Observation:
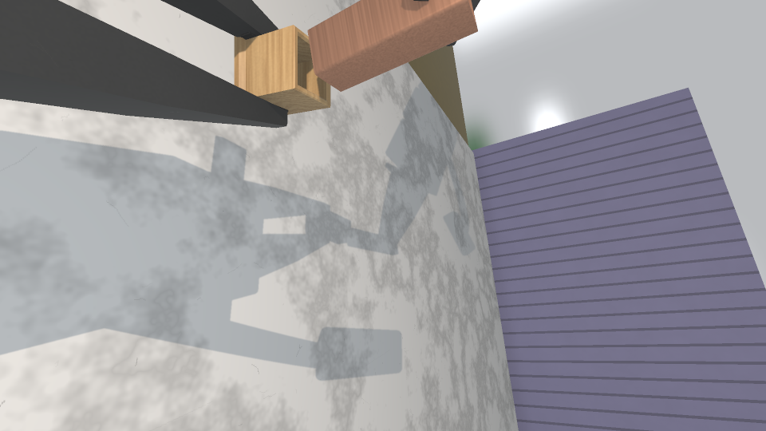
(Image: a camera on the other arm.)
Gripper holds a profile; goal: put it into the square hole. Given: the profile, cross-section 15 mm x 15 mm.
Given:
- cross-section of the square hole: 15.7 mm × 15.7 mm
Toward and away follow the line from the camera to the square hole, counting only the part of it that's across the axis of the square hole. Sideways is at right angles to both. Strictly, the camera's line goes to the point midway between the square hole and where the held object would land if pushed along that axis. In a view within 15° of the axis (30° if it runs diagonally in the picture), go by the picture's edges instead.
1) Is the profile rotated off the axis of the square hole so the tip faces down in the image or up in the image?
down

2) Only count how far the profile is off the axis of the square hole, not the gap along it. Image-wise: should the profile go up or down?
Down

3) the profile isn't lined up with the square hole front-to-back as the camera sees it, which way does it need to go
back, away from the camera

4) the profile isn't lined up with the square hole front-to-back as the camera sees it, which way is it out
forward, toward the camera
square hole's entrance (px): [314, 69]
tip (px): [325, 62]
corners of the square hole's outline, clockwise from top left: [298, 34], [327, 56], [327, 99], [298, 84]
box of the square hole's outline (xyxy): [298, 34, 327, 99]
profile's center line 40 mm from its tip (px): [446, 2]
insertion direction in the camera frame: [-0.90, 0.00, 0.43]
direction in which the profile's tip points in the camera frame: [-0.88, 0.20, 0.42]
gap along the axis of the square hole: 7.2 mm
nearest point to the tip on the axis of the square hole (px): [332, 65]
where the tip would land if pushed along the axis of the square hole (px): [307, 66]
